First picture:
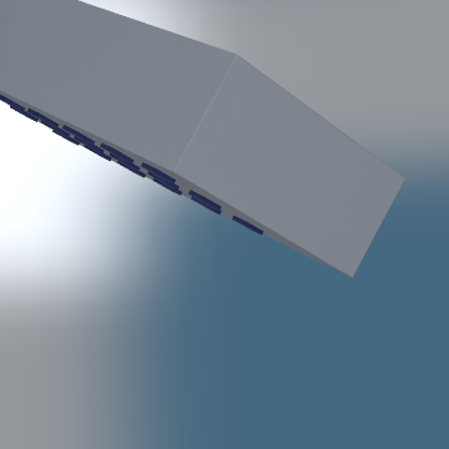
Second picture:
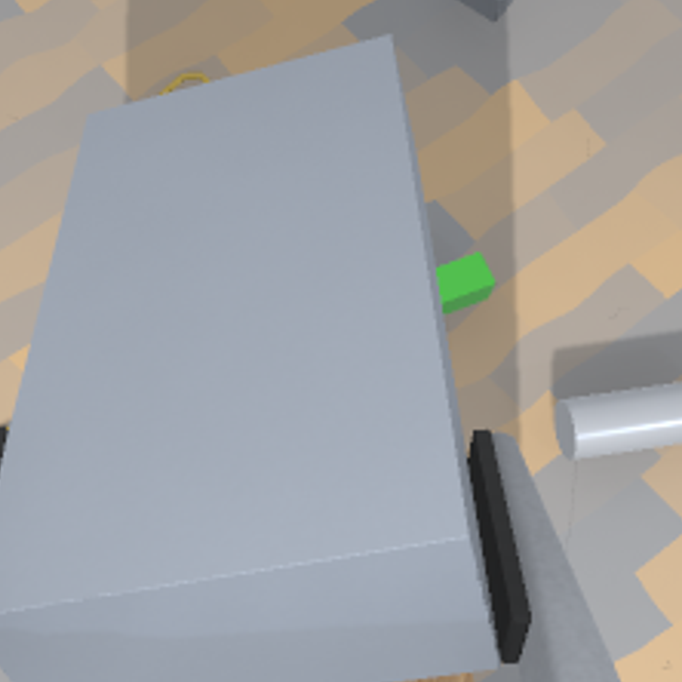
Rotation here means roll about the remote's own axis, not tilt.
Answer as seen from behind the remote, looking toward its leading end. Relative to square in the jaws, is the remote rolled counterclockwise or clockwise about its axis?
Counterclockwise
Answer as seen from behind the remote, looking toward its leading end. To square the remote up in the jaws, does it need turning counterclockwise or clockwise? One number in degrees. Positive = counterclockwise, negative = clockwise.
-17
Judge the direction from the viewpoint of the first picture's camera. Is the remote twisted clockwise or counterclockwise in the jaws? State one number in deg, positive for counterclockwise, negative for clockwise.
-17
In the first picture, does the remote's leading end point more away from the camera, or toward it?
Toward
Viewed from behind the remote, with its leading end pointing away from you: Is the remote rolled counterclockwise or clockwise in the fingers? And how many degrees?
Counterclockwise, 17°
